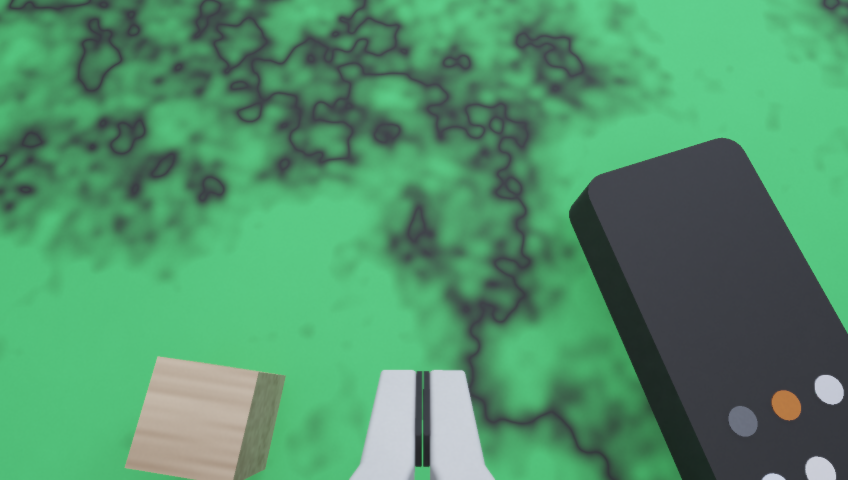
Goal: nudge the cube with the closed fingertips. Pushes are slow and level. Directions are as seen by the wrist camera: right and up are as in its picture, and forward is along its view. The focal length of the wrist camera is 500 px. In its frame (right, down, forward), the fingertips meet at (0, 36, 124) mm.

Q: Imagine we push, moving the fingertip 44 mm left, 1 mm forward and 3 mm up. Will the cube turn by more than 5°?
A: Yes
